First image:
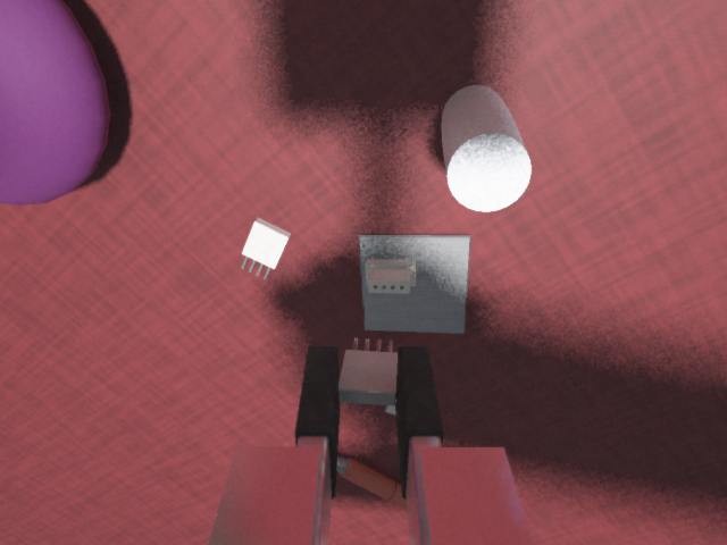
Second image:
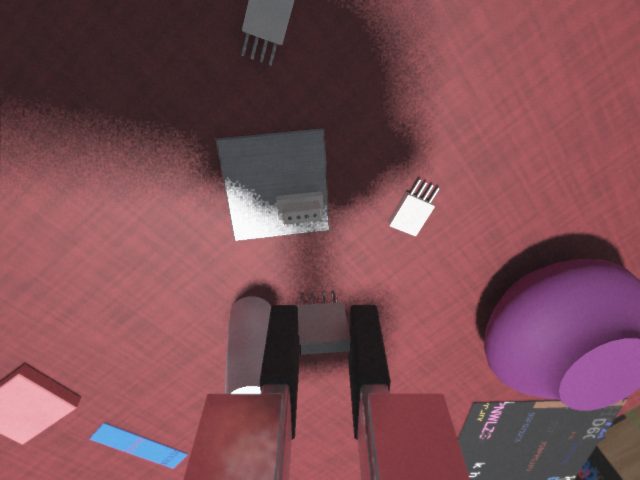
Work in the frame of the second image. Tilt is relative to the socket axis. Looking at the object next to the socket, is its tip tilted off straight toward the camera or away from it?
Its tip is tilted off toward the camera.
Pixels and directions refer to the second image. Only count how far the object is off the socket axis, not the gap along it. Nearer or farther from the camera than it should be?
farther
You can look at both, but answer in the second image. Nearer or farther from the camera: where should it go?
nearer
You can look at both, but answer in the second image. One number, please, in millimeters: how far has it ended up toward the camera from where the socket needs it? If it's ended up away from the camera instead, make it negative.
-8.1 mm
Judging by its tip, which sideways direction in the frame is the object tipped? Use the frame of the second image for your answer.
Right
